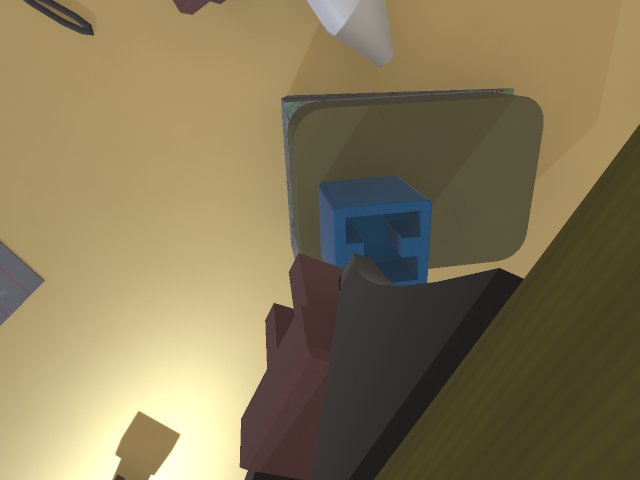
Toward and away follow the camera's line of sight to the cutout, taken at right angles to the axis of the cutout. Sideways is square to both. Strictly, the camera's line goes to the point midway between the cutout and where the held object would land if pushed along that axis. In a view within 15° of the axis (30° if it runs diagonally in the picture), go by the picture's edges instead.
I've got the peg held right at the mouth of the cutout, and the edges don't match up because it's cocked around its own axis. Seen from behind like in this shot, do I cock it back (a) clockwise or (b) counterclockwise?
b

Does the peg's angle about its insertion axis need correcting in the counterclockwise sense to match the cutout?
Yes.

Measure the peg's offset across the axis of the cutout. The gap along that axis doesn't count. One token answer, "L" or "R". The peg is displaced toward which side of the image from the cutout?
L

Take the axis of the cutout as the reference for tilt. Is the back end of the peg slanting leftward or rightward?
It slants leftward.

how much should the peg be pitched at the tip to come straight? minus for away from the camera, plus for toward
-4°

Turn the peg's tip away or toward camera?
away
